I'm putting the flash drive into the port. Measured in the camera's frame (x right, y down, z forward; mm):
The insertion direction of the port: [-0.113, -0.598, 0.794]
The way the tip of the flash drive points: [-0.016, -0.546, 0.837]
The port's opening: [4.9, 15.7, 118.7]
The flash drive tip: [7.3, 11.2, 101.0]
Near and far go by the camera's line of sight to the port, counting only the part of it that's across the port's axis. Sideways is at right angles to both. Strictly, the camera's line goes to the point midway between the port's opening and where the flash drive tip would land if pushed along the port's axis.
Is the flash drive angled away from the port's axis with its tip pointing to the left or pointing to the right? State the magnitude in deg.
5° right
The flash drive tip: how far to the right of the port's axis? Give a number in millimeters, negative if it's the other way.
4
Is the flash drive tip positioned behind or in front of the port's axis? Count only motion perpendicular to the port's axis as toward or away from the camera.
In front
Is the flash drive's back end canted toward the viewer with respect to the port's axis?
Yes
